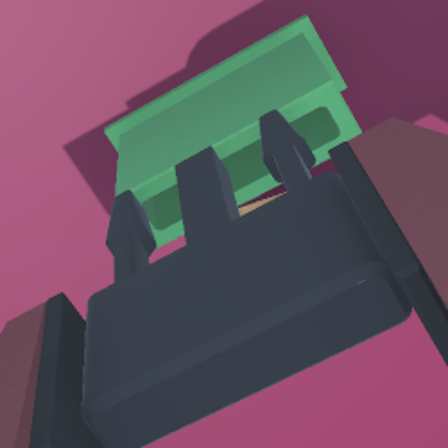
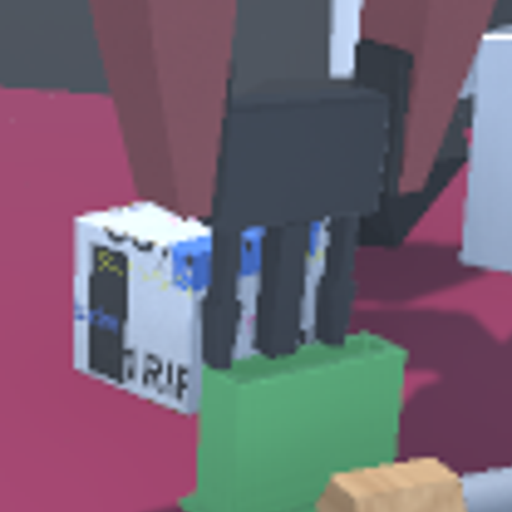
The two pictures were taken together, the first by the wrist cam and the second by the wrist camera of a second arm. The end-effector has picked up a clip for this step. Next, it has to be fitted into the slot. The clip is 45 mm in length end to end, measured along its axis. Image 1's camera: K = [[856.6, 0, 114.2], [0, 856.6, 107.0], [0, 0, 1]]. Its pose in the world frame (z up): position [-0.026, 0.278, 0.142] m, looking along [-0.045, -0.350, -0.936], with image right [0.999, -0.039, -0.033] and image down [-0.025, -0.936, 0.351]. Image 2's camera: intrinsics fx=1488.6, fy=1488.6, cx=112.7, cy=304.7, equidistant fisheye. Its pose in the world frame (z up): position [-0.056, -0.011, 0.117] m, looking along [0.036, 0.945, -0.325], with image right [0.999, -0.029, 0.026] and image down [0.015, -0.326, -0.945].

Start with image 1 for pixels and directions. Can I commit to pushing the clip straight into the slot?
Not yet. Swing the clip's rear end 2 deg toward the viewer, pivoting on its leading end. Move the clip 5.3 mm to the right and 1.8 mm away from the viewer. Then slide it straight in.

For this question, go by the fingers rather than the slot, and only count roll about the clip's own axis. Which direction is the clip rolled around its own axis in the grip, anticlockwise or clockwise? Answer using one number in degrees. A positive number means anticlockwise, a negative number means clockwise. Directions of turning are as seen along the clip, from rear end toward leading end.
0
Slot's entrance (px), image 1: (238, 170)
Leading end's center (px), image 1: (201, 167)
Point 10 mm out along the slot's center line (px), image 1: (246, 201)
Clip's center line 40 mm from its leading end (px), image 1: (237, 338)
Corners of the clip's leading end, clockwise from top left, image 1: (112, 198), (276, 107), (292, 135), (130, 223)
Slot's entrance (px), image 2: (307, 357)
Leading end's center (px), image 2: (274, 352)
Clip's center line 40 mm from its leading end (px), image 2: (297, 124)
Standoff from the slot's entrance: 0.4 mm
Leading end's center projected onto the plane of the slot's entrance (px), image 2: (274, 354)
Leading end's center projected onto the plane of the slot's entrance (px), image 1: (200, 166)

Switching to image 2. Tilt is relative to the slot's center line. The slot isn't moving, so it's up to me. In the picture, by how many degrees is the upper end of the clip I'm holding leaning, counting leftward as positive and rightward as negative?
-2°

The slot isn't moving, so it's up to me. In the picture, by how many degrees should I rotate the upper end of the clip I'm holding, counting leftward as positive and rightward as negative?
2°
